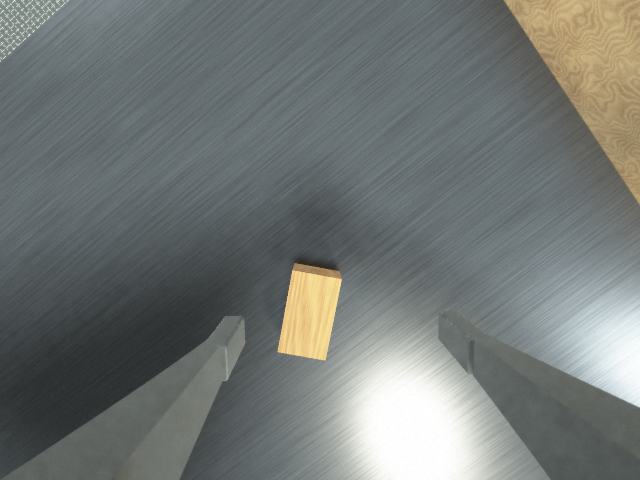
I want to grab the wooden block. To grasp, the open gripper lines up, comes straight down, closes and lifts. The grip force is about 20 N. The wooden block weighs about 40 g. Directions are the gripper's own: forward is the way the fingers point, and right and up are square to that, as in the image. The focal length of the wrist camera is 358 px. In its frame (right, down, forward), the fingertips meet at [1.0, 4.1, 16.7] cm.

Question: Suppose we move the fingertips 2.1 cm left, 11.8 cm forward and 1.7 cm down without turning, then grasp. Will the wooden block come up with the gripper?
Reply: Yes

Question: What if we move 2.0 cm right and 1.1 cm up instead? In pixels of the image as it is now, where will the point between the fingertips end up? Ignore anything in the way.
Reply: [385, 303]

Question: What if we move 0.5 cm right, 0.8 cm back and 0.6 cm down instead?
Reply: [354, 347]

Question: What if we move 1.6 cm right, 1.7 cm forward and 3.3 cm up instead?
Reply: [370, 250]
